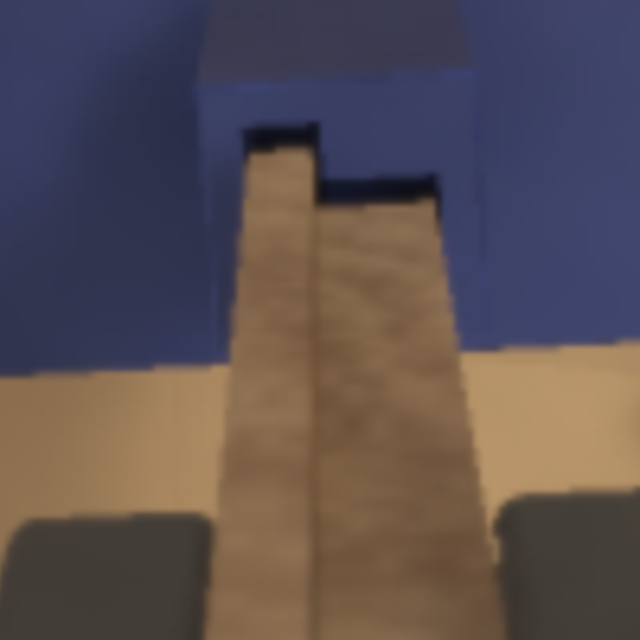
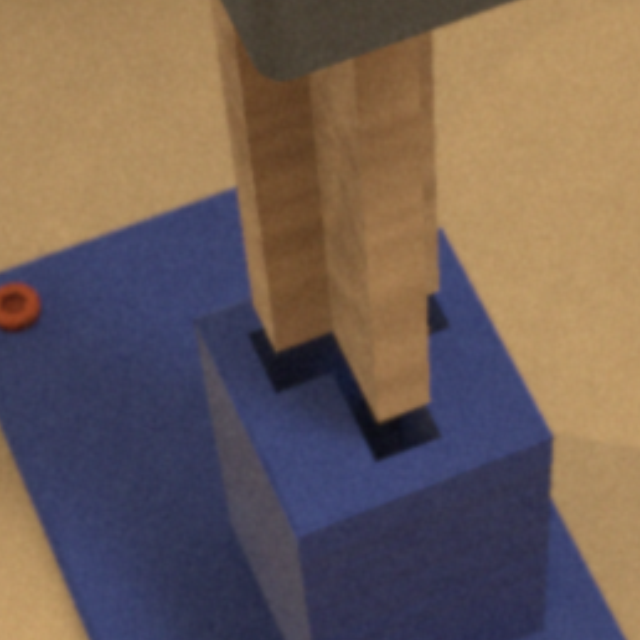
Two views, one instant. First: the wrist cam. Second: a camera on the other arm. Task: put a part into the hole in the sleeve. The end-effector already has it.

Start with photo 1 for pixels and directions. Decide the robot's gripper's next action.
It's lined up and straight, so guide it straight in.
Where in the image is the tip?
(345, 234)
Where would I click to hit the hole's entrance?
(344, 214)
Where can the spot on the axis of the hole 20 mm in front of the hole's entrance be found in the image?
(348, 307)
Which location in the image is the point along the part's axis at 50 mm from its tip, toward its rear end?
(359, 540)
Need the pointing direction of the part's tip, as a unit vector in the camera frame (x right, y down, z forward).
[0.04, -0.21, 0.98]
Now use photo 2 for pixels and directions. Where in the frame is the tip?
(369, 342)
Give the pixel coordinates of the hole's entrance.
(371, 374)
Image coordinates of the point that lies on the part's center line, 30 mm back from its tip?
(351, 104)
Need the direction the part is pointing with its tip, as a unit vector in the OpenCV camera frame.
[-0.01, 0.48, 0.88]
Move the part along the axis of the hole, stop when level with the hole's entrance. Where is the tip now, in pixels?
(371, 374)
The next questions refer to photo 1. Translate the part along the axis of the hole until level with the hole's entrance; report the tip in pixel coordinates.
(344, 214)
